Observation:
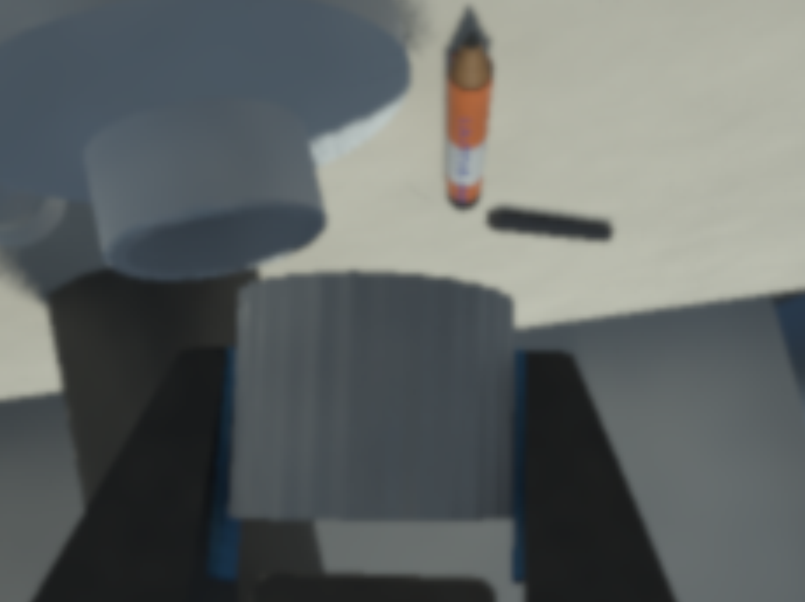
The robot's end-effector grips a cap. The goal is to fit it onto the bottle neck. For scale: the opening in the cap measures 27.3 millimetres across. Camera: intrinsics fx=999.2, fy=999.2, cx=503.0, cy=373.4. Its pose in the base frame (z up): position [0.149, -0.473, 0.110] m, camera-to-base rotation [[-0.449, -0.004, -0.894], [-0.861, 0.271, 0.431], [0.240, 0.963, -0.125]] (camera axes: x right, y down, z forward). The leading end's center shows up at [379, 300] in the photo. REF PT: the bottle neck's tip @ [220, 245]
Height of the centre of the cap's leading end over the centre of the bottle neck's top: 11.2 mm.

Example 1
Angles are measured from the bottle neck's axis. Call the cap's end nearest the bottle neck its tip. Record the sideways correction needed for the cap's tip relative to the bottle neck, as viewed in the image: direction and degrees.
Left, 14°
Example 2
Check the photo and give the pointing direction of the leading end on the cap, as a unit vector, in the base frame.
[-0.11, -0.23, -0.97]
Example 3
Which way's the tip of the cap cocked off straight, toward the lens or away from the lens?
Toward
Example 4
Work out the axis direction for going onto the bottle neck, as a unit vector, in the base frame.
[0.00, 0.00, -1.00]
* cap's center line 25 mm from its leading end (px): [373, 507]
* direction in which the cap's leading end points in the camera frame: [0.01, -0.99, 0.12]
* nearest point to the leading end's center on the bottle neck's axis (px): [238, 332]
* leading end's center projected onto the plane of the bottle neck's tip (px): [359, 214]
